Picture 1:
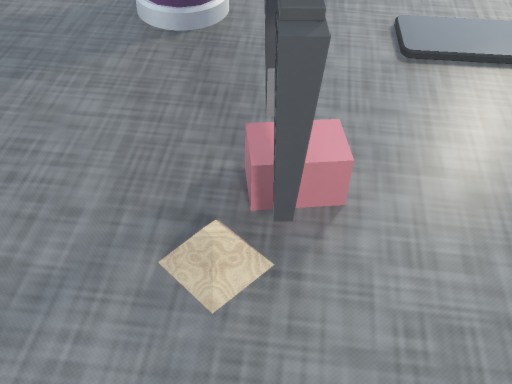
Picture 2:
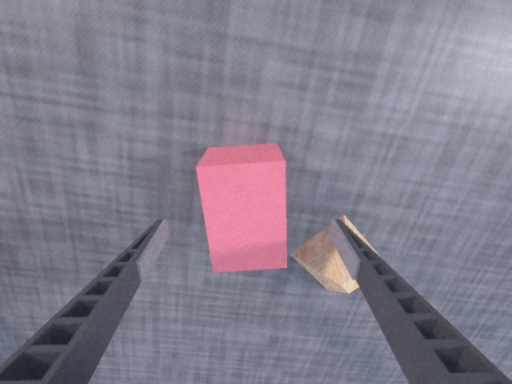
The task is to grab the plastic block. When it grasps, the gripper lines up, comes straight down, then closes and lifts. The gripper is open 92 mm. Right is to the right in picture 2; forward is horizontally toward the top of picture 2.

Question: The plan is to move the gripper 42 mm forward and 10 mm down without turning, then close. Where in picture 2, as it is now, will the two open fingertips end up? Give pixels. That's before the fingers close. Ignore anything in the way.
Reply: (164, 150) and (333, 151)

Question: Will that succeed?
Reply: Yes

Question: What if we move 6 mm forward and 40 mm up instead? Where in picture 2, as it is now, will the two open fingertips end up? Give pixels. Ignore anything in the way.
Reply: (136, 266) and (360, 264)

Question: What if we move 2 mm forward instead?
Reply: (167, 223) and (330, 223)
